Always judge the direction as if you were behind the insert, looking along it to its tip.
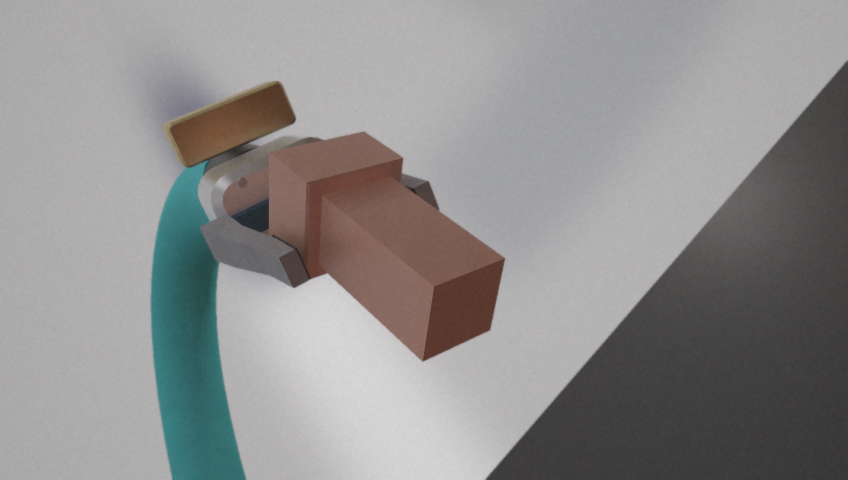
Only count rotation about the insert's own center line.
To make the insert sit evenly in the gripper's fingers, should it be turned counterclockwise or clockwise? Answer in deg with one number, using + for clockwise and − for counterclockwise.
17

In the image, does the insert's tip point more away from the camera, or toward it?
toward

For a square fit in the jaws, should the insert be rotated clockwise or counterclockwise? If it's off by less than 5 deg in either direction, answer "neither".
clockwise
